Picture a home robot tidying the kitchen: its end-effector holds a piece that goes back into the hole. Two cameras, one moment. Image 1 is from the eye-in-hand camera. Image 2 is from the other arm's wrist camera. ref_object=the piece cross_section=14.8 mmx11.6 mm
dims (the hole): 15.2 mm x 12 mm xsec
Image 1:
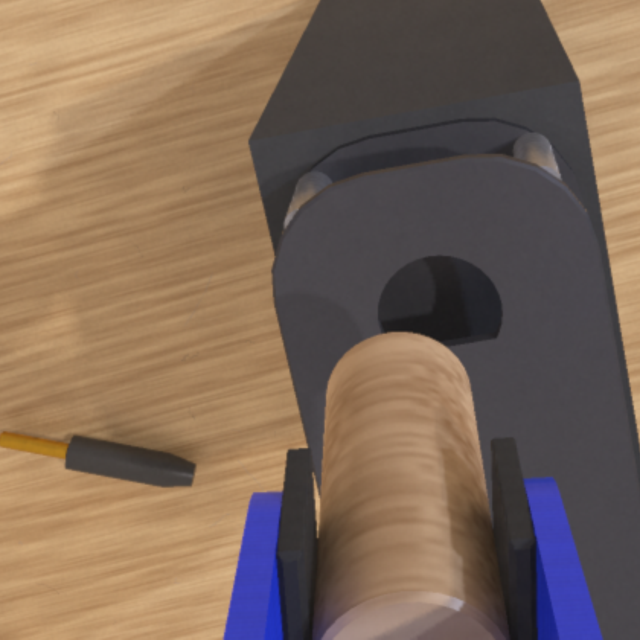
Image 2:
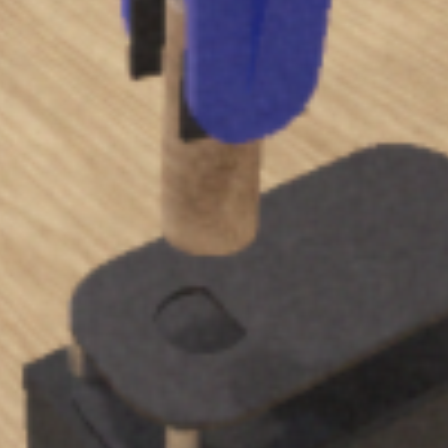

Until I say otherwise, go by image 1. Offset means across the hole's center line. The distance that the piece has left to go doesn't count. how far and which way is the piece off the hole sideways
4.4 mm left
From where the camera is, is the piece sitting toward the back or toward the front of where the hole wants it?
front
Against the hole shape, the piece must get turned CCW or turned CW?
CW
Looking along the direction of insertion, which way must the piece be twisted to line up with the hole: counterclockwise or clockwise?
clockwise
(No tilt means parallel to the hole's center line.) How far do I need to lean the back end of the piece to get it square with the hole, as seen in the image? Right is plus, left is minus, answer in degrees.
-3°
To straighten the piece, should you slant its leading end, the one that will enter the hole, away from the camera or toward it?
away
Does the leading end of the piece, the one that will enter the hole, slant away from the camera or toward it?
toward
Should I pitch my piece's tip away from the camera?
Yes.
